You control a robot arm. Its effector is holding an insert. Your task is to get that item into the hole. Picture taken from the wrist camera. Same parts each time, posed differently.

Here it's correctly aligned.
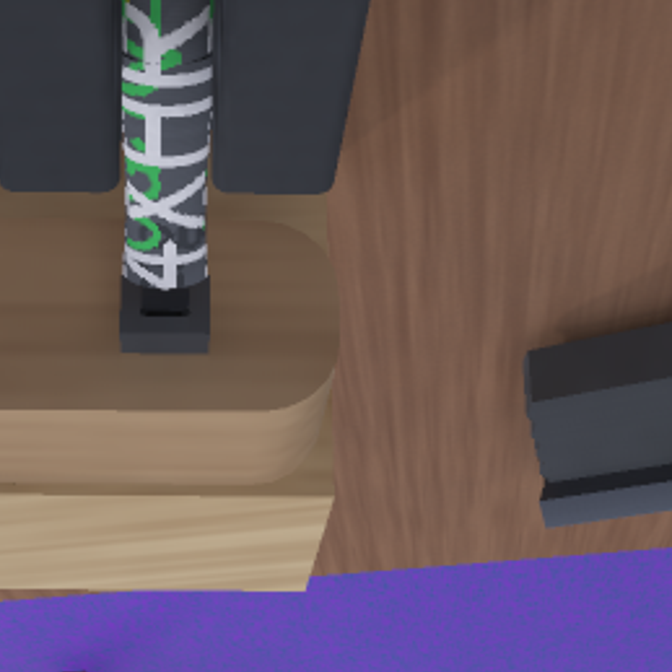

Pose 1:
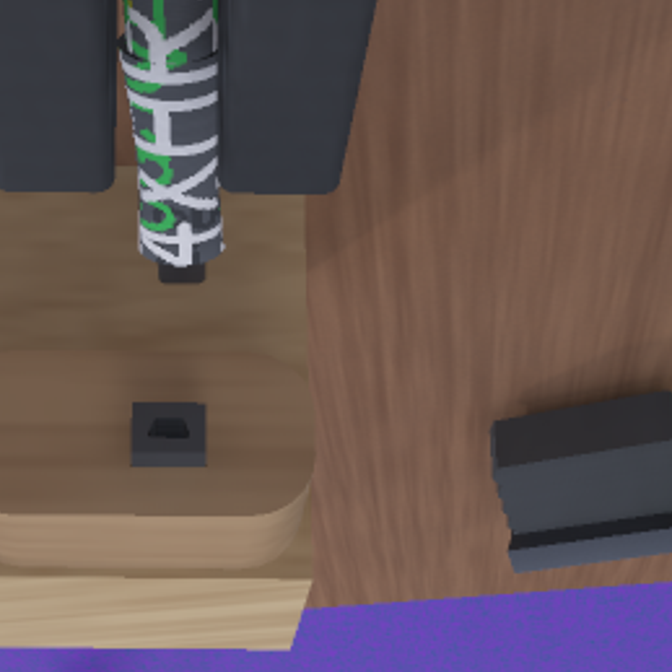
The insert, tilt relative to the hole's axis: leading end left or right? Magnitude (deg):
2.3° right
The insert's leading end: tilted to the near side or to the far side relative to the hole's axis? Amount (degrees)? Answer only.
5.1° to the far side

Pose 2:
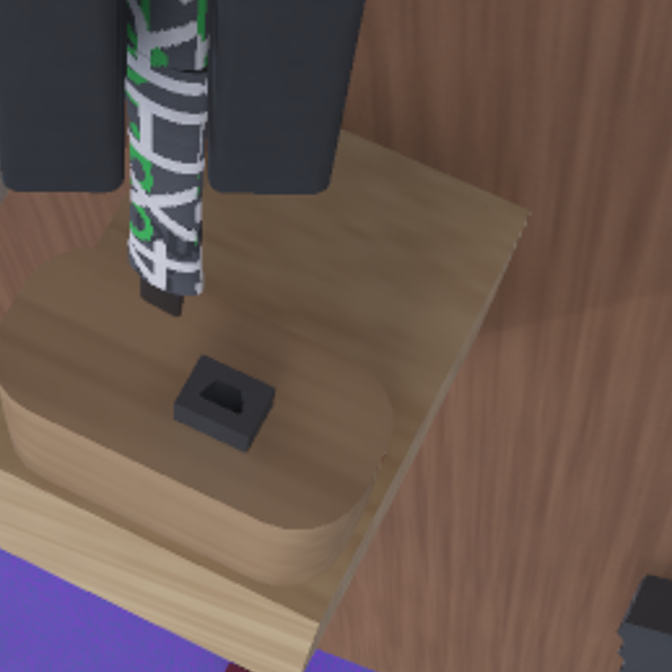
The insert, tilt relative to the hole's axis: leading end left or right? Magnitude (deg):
0.1° left
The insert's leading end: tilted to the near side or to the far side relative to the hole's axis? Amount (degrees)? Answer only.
0.3° to the near side

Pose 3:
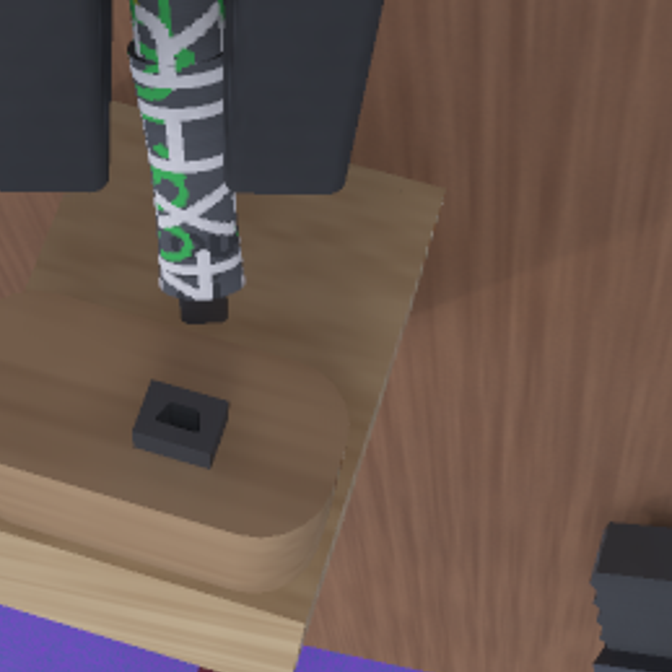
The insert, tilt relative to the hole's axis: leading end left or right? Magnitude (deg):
3.8° right
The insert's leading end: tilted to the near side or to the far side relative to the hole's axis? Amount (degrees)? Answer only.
2.6° to the near side

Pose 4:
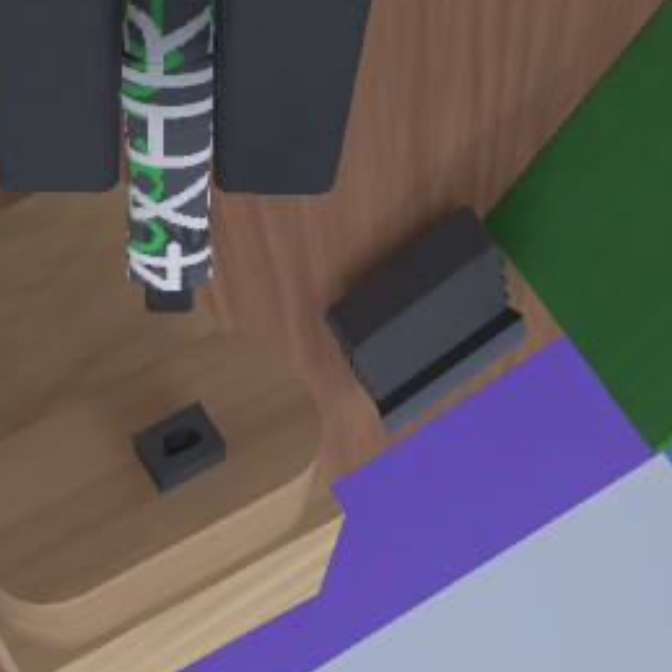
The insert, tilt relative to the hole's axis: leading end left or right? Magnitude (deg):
0.6° right
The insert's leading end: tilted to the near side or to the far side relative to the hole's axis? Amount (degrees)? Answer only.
0.4° to the near side

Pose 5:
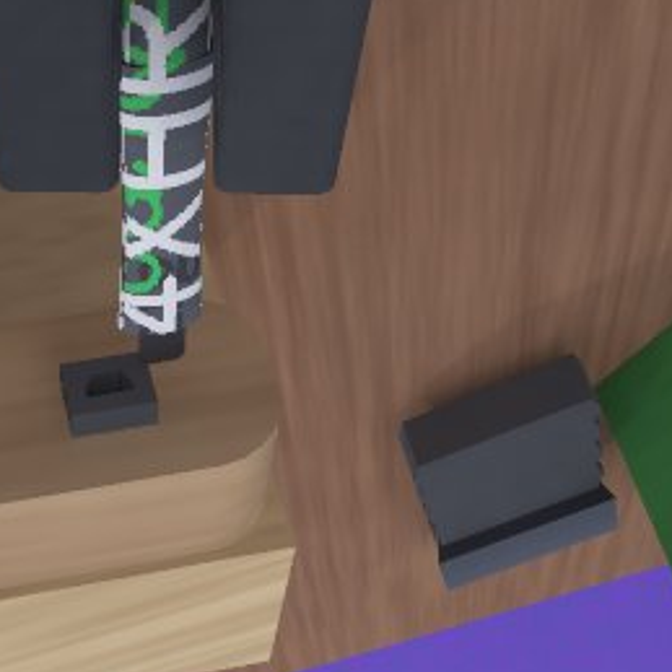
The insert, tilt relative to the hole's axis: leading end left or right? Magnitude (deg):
0.3° right
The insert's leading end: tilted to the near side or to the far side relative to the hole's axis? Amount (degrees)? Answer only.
2.0° to the near side

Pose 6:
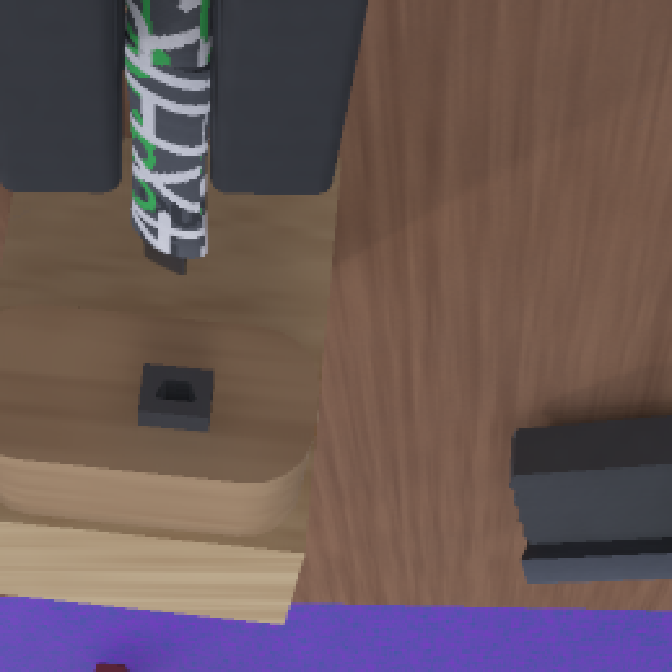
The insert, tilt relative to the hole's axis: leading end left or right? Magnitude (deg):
0.4° right
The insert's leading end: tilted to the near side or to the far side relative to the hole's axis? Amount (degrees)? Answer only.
7.7° to the far side

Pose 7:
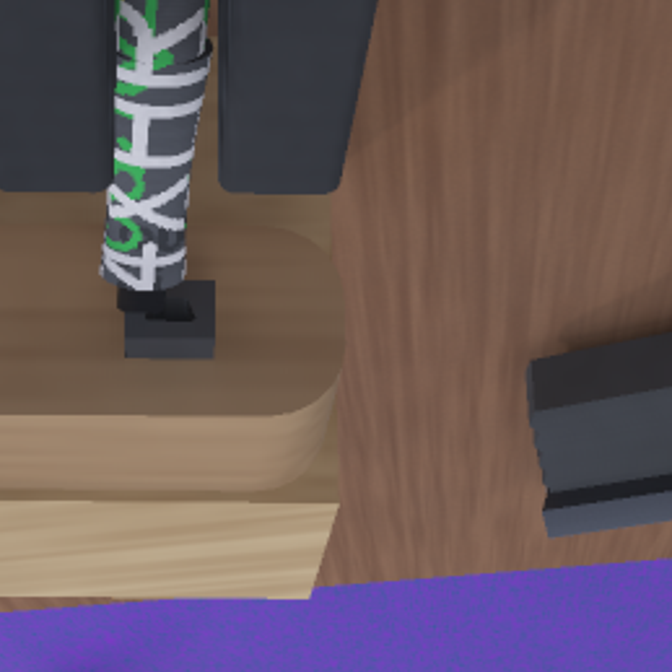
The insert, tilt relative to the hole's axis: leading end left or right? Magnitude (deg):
3.3° left
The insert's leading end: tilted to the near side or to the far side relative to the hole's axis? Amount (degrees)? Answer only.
0.2° to the far side
